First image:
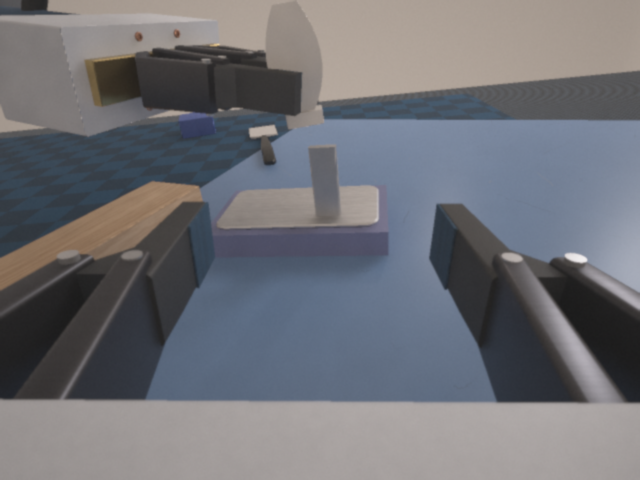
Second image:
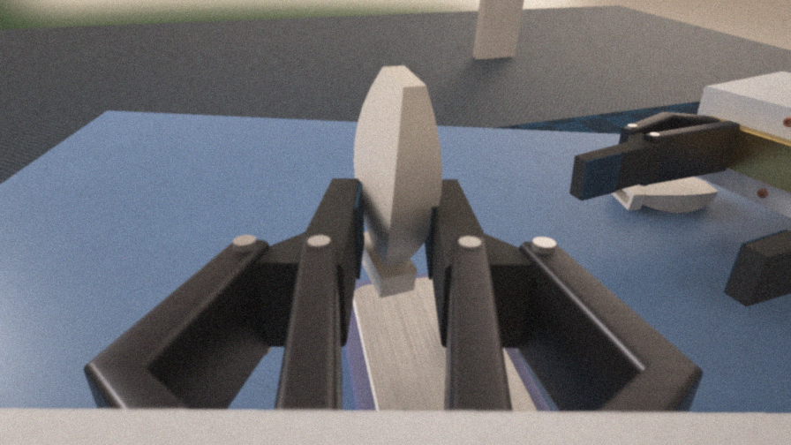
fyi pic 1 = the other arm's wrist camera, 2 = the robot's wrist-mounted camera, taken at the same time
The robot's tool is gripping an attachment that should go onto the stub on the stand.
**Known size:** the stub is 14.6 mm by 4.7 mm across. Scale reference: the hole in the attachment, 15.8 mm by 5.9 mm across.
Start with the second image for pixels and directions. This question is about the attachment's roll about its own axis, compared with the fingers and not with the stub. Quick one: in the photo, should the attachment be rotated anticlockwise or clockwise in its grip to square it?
It should be rotated clockwise in its grip.
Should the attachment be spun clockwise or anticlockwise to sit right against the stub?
clockwise
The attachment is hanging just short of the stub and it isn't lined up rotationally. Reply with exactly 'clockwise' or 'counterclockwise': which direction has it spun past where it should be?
counterclockwise
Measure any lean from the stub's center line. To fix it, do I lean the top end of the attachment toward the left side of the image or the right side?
Left side
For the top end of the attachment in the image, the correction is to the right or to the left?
left
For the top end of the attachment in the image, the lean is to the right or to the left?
right
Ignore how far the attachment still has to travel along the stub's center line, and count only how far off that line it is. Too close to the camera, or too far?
Too close.
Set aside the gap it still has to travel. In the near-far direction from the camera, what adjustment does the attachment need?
Move it farther from the camera.
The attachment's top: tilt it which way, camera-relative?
Away from the camera.
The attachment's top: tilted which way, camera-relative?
Toward the camera.
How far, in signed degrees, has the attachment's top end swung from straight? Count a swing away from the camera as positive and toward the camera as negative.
-3°
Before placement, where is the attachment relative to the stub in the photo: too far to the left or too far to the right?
It's too far to the left.
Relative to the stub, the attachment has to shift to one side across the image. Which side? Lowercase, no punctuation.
right
